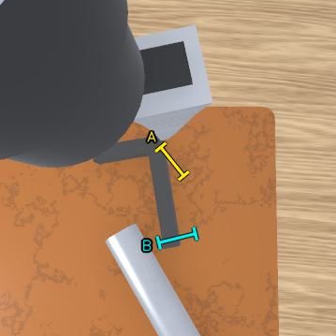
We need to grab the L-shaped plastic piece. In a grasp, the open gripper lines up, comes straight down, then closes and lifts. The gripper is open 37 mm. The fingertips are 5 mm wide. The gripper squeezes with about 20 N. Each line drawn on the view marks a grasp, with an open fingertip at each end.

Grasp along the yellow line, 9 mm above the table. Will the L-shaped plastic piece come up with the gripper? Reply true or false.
false
